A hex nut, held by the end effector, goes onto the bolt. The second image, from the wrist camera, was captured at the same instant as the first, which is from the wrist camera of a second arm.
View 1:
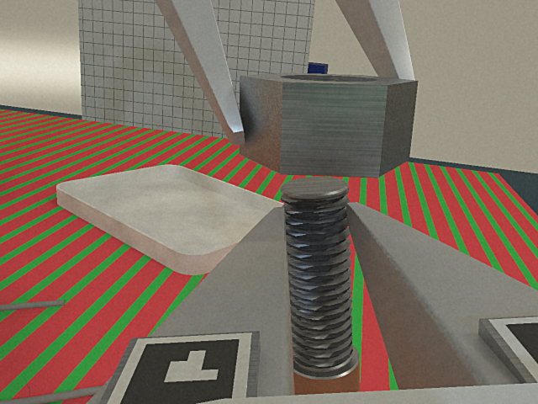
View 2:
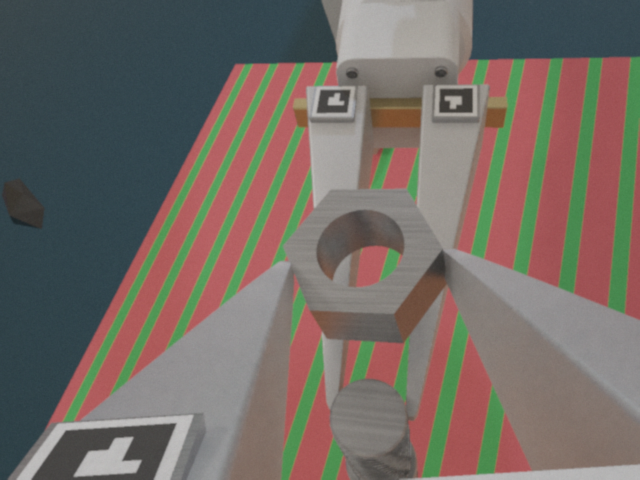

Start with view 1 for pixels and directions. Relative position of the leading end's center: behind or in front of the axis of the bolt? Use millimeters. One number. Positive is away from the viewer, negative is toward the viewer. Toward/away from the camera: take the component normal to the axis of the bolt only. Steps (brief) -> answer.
View 1: leading end at (323, 158), bolt at (314, 184)
View 2: leading end at (372, 281), bolt at (368, 416)
Let g be the gap along the axis, d the offset away from view 1's camera, and s the offset to the right in view 1
s ≈ 3.2 mm
In view 1 it looks 6.8 mm out along the axis: 0.96 g + 0.27 d = 6.8
In view 2 it looks 36.8 mm out along the axis: 0.26 g - 0.87 d + 0.41 s = 36.8
Solving: g = 17.1 mm, d = -35.7 mm
Answer: -35.7

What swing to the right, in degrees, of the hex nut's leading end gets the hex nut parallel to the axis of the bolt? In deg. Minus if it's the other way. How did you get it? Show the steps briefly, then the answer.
Leading end at (323, 158)
20 mm back along its center line: (328, 79)
If it were straight, that would be at (320, 79)
The difference has a component of 7.8 px to the right
At about 4.03 px/mm, that's 7.8 / 4.03 = 1.9 mm
Its tail end leans asin(1.9 / 20) = 5° that way, so its leading end points to the left
Answer: 5
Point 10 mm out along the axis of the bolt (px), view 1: (312, 156)
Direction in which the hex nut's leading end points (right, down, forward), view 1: [-0.03, 0.95, 0.30]
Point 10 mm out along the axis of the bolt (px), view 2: (365, 406)
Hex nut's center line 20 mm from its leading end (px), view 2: (359, 247)
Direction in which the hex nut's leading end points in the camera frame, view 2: [0.24, 0.51, 0.83]
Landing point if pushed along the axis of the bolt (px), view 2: (375, 305)
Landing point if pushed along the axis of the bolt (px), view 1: (326, 219)

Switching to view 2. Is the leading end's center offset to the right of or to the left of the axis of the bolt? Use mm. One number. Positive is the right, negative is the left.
9.0
